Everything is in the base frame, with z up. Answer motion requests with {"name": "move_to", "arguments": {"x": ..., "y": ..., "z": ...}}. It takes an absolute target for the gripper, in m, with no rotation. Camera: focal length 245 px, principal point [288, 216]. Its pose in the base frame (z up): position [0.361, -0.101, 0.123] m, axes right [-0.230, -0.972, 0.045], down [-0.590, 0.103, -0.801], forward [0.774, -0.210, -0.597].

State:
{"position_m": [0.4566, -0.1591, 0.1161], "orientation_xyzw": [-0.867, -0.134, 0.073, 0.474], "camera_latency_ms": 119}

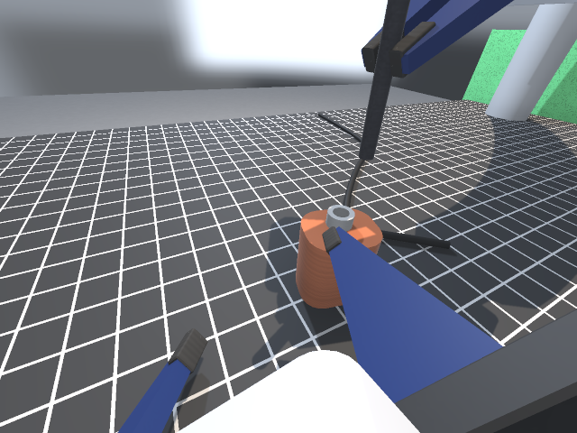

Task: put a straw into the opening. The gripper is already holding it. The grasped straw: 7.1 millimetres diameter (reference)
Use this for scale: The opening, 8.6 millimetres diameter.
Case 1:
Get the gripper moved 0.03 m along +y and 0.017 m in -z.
{"name": "move_to", "arguments": {"x": 0.4566, "y": -0.1291, "z": 0.0991}}
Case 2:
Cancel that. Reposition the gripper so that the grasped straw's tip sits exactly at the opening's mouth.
{"name": "move_to", "arguments": {"x": 0.4512, "y": -0.1493, "z": 0.0892}}
